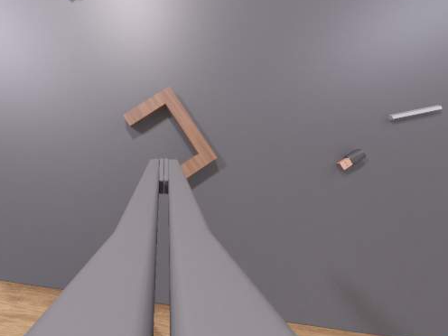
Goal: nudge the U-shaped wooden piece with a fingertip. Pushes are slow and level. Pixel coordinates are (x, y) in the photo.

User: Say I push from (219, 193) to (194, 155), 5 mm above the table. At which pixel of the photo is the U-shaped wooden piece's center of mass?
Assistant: (175, 132)

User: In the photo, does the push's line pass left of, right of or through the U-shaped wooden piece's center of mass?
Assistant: Through it

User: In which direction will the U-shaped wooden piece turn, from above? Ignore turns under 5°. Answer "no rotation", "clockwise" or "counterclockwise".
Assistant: no rotation
